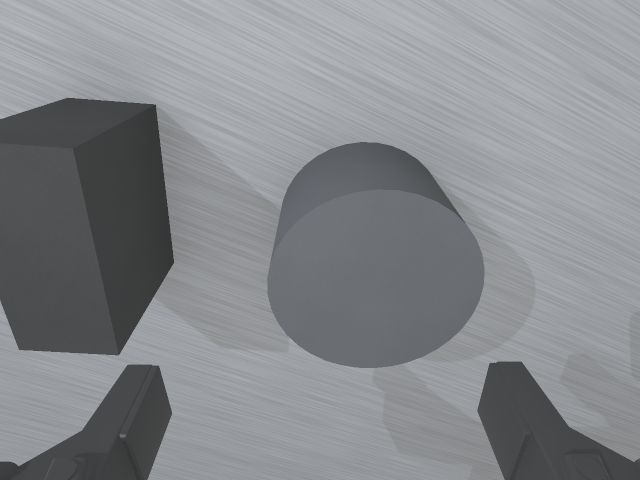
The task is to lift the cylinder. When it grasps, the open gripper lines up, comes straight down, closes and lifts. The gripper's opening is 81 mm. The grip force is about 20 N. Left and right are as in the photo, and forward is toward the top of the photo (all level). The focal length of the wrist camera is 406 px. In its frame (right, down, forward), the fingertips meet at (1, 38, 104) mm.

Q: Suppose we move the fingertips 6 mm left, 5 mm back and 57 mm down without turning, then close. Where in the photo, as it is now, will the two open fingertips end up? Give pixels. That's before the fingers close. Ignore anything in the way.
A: (201, 280) and (412, 278)

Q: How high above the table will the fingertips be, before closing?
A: 25 mm

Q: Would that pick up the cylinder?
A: No
